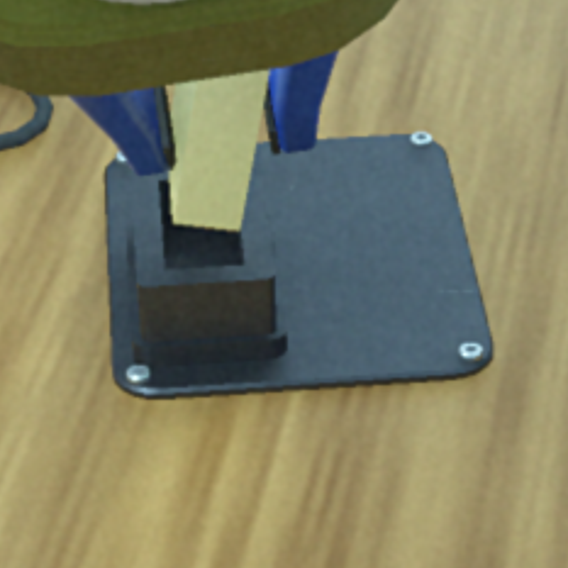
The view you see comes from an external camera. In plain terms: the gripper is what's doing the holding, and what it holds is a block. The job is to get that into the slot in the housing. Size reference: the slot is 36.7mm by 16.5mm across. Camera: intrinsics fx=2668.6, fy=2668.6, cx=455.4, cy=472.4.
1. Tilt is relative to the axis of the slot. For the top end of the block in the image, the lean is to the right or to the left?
right

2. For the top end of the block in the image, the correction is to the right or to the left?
left

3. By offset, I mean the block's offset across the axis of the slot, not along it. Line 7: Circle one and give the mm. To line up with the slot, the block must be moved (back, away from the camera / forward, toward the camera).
Back, away from the camera, 6.2 mm

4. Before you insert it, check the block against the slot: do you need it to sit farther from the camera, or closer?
Farther

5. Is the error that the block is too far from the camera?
No
